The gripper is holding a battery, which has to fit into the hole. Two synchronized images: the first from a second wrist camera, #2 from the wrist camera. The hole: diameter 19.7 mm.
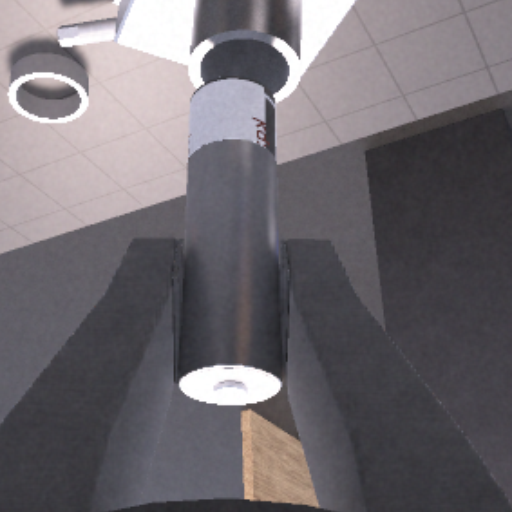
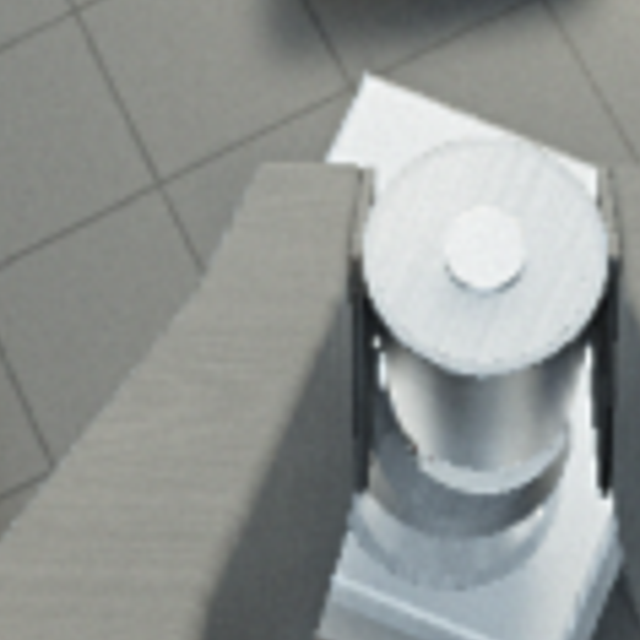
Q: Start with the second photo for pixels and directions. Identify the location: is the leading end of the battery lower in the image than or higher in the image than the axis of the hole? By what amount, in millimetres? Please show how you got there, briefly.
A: Tip at (483,408), hole at (460,428)
Gap along the axis ≈ 8.7 mm
Pushed straight in, it lands at (480,422)
Its miss has a component of 5.9 px toward the top of the picture
Scale that way ≈ 9.07 px/mm
Offset = 5.9 / 9.07 = 0.7 mm
Answer: Higher, 0.7 mm
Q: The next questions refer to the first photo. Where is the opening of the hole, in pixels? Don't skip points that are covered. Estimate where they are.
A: (244,71)
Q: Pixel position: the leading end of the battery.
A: (232,104)
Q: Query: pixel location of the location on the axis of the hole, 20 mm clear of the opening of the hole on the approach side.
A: (240,144)
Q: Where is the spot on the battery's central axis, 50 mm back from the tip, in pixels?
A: (230,312)
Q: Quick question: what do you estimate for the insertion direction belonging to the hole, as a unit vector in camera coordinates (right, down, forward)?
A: [0.06, -0.87, 0.48]
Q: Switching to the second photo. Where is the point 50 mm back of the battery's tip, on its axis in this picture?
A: (484,299)
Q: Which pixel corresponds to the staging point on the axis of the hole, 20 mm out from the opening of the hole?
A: (467,394)
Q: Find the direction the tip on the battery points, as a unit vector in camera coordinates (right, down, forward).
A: [0.02, 0.24, 0.97]
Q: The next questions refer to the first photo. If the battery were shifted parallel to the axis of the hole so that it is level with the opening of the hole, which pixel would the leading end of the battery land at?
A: (234,73)
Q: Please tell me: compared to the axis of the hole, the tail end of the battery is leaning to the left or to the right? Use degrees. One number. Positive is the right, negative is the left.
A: +2
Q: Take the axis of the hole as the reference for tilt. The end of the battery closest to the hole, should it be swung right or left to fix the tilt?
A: It should be swung right.
